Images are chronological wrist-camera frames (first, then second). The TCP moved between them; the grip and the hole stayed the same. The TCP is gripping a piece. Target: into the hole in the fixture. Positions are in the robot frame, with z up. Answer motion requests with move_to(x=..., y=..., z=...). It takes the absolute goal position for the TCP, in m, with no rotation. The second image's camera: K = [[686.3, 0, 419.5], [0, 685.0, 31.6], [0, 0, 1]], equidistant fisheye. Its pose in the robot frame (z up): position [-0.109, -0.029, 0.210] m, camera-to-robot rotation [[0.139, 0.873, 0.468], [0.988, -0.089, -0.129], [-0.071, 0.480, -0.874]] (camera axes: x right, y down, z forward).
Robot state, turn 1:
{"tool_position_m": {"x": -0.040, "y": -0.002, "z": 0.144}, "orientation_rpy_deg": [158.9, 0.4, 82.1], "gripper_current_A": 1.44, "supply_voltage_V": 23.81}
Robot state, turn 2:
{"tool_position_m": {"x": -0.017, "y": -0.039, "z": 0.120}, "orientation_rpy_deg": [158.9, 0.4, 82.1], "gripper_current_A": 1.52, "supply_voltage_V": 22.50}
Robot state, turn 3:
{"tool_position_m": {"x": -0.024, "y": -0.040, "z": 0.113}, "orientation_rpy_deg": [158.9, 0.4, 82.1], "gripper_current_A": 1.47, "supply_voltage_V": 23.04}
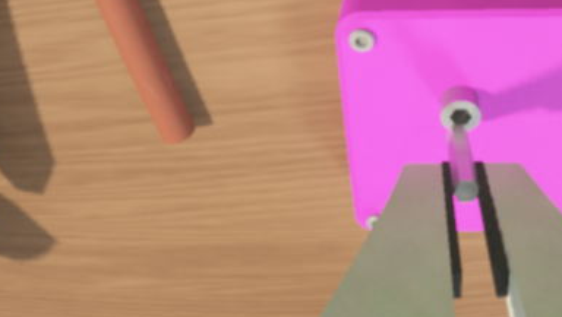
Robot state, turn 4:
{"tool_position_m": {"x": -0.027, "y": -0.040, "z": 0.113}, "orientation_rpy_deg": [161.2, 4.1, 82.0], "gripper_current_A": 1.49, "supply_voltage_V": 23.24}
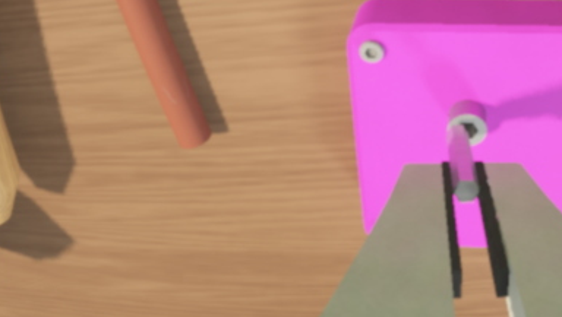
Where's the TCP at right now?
{"x": -0.027, "y": -0.040, "z": 0.113}

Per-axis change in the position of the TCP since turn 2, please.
{"x": -0.010, "y": -0.001, "z": -0.007}
